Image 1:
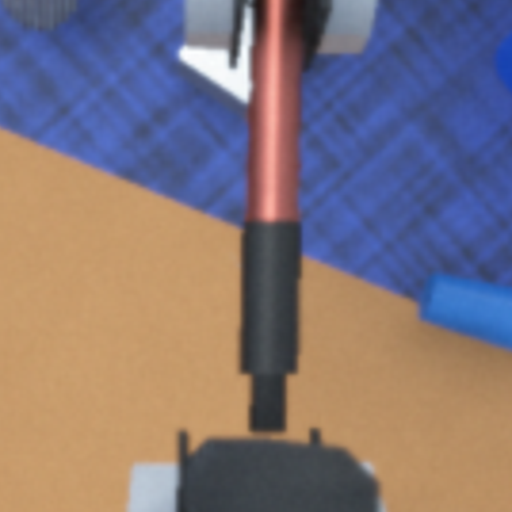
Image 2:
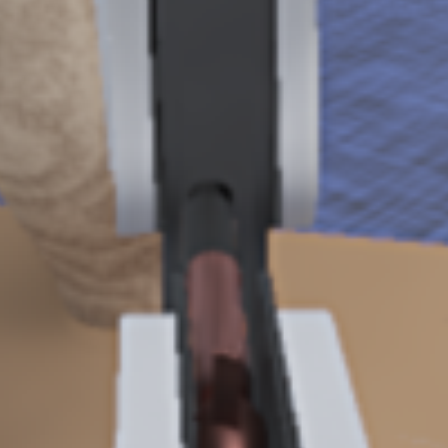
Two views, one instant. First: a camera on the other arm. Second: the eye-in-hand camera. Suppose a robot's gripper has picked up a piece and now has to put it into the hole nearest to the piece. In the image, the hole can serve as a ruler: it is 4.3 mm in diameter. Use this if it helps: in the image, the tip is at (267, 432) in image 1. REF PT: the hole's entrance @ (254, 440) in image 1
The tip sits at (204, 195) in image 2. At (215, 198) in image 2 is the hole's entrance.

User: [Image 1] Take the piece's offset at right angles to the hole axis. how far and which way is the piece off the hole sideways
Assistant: 1.3 mm right
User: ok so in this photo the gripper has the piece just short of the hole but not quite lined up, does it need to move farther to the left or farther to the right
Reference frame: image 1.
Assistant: farther to the left
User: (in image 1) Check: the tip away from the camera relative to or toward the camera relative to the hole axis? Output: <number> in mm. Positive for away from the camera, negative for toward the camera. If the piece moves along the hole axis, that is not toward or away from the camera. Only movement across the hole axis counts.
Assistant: -0.7
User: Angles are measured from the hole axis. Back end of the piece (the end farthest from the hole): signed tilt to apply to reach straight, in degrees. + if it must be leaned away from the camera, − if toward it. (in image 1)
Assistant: 2°
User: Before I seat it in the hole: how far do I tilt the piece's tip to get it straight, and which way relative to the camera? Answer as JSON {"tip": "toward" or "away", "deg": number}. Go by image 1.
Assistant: {"tip": "toward", "deg": 2}
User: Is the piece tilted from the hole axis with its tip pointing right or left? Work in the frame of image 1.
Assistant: Left
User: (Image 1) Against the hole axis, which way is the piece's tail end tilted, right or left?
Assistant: Right
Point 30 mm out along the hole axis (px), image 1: (251, 143)
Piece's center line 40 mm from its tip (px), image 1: (276, 28)
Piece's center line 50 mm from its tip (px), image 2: (228, 439)
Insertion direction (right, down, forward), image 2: [-0.05, -0.54, 0.84]
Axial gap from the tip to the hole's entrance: 0.8 mm
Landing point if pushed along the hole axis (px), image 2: (204, 192)
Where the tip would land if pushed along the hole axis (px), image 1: (267, 440)
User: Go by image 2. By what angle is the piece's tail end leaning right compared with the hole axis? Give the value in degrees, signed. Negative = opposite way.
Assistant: -1
